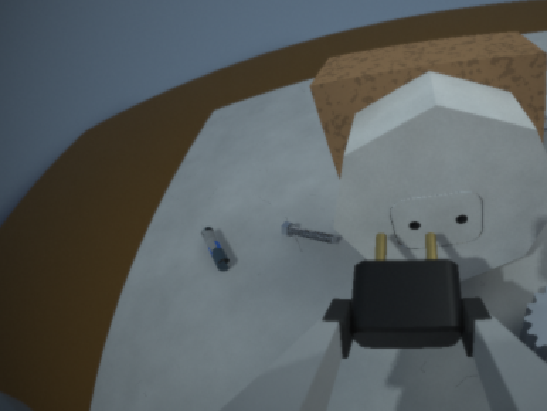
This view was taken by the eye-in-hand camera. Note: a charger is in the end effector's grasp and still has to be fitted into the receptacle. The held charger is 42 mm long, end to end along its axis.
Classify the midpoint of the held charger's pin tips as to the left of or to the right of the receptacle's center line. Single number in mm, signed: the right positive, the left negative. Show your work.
Tip at (405, 235), receptacle at (438, 222)
Gap along the axis ≈ 5.7 mm
Pushed straight in, it lands at (405, 224)
Its miss has a component of 32.5 px to the left
Scale that way ≈ 2.51 px/mm
Offset = 32.5 / 2.51 = 12.9 mm
=> -12.9

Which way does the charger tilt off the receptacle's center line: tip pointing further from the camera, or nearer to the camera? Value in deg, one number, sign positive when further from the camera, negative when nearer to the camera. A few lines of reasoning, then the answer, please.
If it were straight, the charger would be seen about 47° from end-on
It's seen about 56° from end-on
Its tail end leans 56 - 47 = 9° further from the camera, so its tip points nearer to the camera
=> -9

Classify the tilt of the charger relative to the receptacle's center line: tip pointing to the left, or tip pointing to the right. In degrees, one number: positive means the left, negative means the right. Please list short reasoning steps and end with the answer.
Tip at (405, 235)
30 mm back along its center line: (406, 307)
If it were straight, that would be at (406, 300)
The difference has a component of 1.0 px to the left
At about 3.01 px/mm, that's 1.0 / 3.01 = 0.3 mm
Its tail end leans asin(0.3 / 30) = 1° that way, so its tip points to the right
=> -1

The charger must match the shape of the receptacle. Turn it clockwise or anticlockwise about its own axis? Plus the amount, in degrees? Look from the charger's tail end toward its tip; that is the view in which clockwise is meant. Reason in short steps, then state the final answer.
Across its tip, its midline runs from (376, 235) to (435, 234)
Matched to the receptacle, that would run from (376, 237) to (435, 232)
So it's rolled about 9° clockwise
=> anticlockwise, 9°
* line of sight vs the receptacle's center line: 45°
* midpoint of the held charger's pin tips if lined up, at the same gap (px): (439, 232)
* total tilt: 10°
